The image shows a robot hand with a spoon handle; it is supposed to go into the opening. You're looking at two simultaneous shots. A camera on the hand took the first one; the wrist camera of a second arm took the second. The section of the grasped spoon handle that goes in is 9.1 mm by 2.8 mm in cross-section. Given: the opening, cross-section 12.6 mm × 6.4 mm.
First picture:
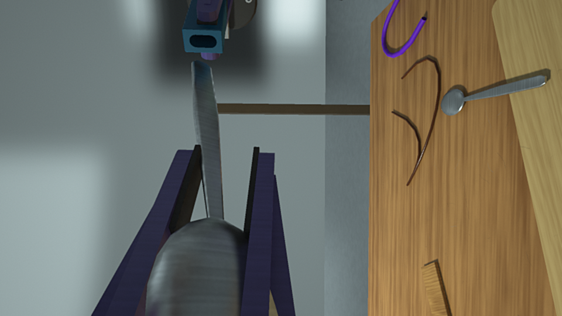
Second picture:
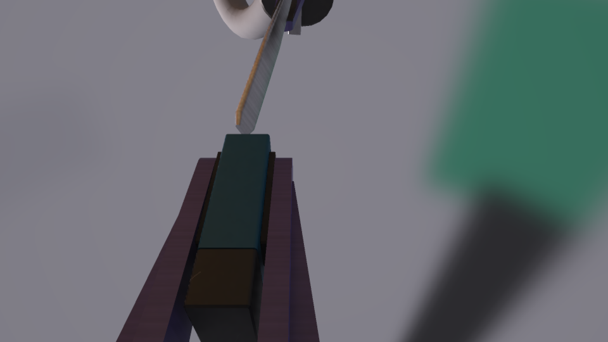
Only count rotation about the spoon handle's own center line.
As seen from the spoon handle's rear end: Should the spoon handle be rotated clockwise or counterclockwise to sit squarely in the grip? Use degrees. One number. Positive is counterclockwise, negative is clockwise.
26

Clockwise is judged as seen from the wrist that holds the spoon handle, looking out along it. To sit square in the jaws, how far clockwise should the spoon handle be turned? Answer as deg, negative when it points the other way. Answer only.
-26

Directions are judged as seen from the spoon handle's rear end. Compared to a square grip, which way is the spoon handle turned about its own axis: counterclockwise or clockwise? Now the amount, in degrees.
Clockwise, 26°

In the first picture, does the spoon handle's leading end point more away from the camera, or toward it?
Away

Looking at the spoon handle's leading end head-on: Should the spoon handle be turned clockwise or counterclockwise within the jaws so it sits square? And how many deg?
Clockwise, 26°
